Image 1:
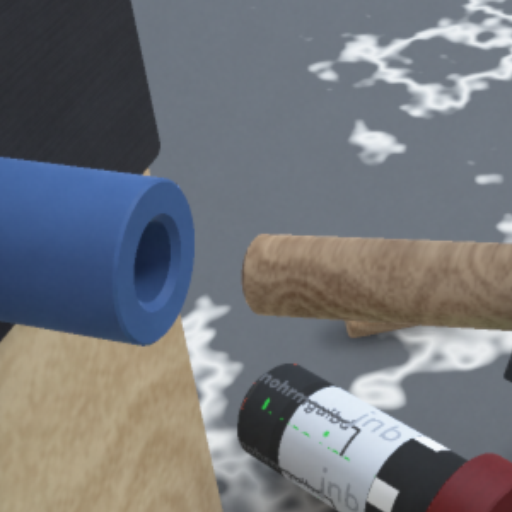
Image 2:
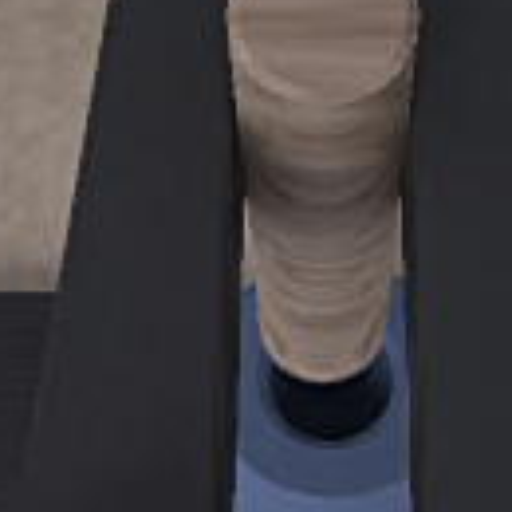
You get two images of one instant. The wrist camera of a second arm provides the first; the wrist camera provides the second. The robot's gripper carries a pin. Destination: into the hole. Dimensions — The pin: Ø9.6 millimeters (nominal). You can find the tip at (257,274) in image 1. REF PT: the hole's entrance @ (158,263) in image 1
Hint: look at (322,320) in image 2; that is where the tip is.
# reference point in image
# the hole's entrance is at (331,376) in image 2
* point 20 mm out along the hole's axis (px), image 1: (312,286)
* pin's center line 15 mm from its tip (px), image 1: (376,280)
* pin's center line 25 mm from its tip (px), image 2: (322,228)
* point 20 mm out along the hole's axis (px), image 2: (332,285)
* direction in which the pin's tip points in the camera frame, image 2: [0.00, 0.38, 0.93]
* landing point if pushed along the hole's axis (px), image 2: (322,376)
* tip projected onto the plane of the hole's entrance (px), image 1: (160,259)
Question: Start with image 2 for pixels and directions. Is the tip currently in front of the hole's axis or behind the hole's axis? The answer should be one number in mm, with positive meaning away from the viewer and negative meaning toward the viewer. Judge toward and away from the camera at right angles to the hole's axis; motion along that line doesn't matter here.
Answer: 0.0
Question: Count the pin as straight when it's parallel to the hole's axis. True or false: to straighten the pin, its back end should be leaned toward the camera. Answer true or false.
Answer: false
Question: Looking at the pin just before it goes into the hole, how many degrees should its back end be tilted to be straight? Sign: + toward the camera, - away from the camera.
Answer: -6°
